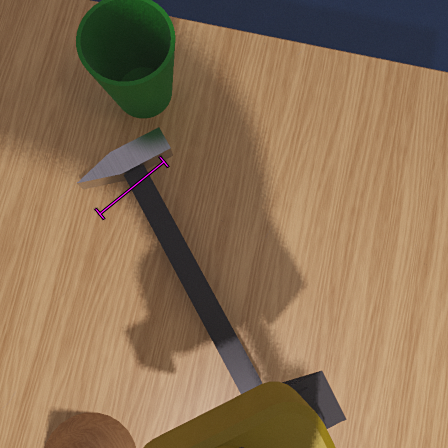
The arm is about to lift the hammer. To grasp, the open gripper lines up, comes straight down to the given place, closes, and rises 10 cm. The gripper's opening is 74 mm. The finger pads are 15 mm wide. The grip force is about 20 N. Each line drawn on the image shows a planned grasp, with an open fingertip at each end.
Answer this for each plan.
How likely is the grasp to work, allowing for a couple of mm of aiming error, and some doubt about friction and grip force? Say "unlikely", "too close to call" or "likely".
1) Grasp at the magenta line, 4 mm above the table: unlikely
